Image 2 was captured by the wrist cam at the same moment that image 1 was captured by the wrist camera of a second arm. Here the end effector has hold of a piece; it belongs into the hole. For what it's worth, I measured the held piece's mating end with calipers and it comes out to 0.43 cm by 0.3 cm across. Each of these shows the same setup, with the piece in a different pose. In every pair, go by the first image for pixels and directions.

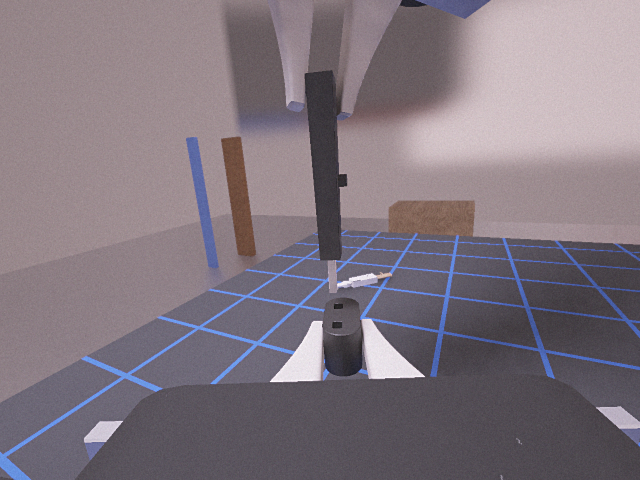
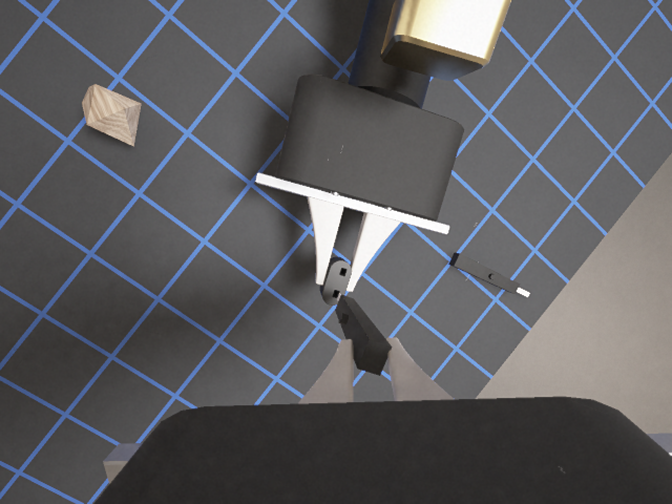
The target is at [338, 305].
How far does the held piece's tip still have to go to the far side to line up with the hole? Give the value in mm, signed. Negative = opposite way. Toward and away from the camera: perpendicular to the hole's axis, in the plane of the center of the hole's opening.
+0.1
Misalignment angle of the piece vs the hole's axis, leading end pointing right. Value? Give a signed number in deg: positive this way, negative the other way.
0
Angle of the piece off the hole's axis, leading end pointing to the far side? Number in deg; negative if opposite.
0
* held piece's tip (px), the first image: [333, 290]
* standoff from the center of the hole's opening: 7.1 mm

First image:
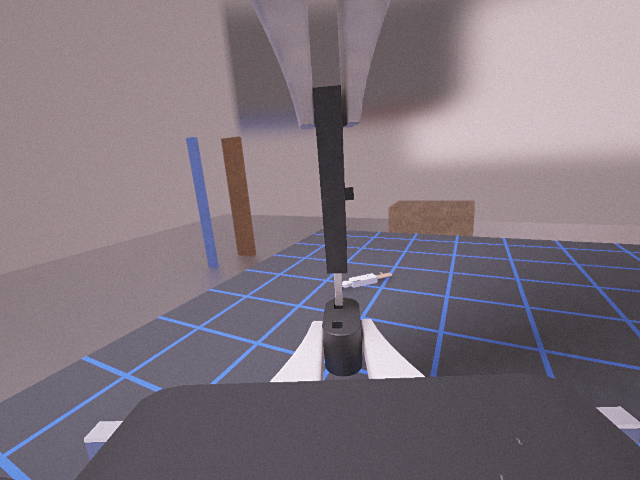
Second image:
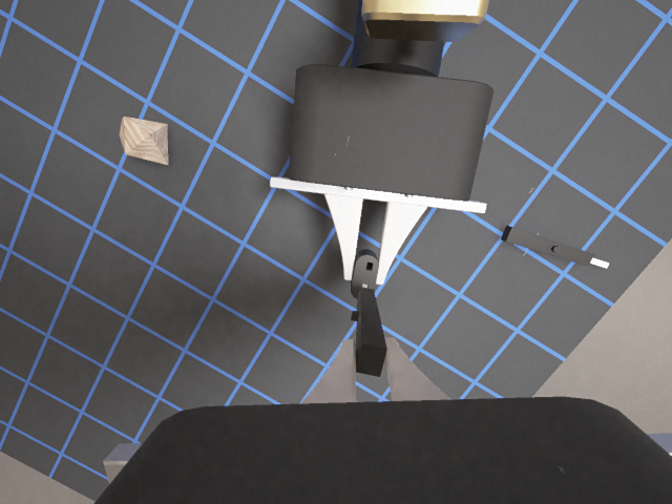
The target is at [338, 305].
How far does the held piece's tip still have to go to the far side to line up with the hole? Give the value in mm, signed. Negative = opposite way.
+1.8
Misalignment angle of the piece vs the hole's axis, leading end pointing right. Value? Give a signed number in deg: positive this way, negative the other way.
0
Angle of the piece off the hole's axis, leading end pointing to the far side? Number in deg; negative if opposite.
0
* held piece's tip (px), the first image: [339, 303]
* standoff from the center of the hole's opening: 2.0 mm

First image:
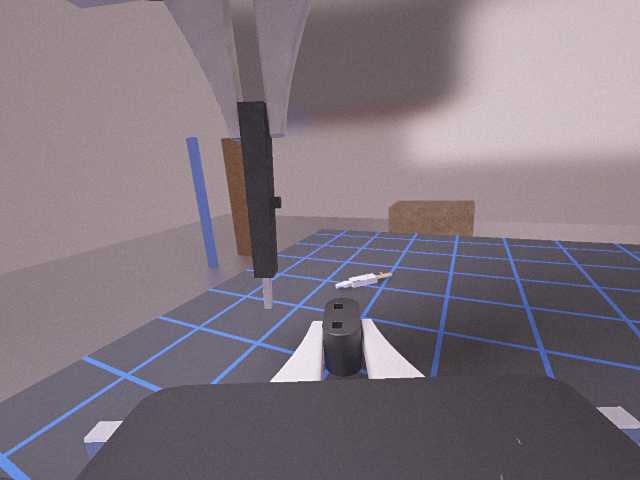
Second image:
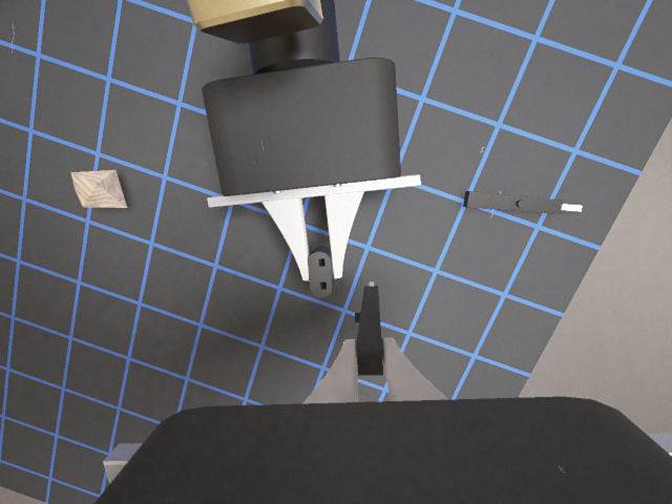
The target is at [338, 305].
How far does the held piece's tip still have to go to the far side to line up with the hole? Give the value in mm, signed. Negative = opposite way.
-5.6
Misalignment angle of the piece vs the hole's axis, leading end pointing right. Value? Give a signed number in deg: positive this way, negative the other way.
-3
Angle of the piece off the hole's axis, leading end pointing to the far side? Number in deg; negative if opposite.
0
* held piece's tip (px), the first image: [268, 306]
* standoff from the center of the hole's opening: 0.2 mm
